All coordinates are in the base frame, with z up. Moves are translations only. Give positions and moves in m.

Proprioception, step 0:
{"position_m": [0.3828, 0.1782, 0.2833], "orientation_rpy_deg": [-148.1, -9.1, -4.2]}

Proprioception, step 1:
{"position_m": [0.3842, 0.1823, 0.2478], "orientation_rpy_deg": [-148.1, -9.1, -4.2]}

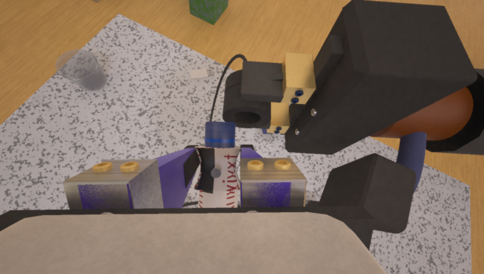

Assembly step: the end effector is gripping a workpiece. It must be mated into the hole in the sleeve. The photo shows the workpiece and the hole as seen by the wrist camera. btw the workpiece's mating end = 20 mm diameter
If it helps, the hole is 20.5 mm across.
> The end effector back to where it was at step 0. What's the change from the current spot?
[-0.0014, -0.0041, 0.0355]
